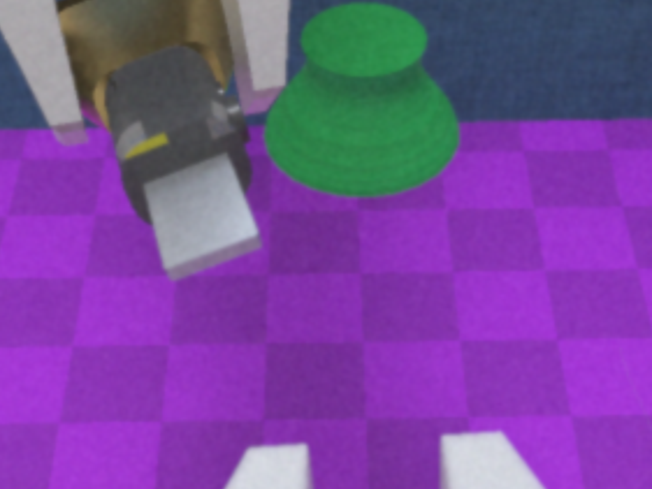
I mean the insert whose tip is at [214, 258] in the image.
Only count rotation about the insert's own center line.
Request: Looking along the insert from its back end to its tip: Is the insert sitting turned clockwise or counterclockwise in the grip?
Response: clockwise
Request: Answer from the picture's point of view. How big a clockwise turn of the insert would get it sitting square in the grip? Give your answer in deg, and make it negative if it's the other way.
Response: 11.5
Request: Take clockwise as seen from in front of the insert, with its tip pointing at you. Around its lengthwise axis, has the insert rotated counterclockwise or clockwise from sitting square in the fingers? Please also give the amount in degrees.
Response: counterclockwise, 11.5 degrees
